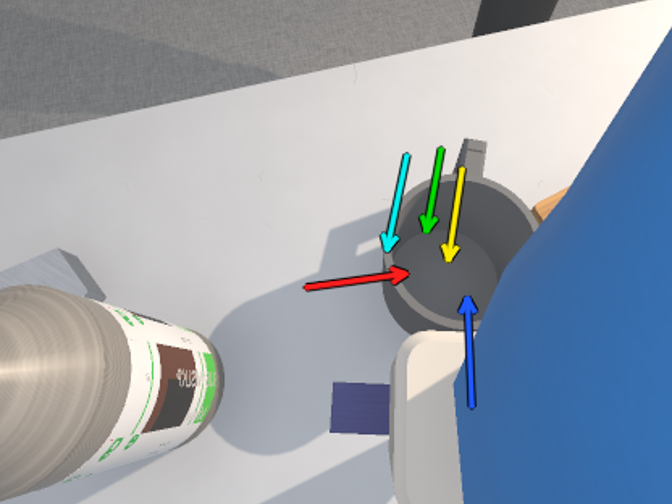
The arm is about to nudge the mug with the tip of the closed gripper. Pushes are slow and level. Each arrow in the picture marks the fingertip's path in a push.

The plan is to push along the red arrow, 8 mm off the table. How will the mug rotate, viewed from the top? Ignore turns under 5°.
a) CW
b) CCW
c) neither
c
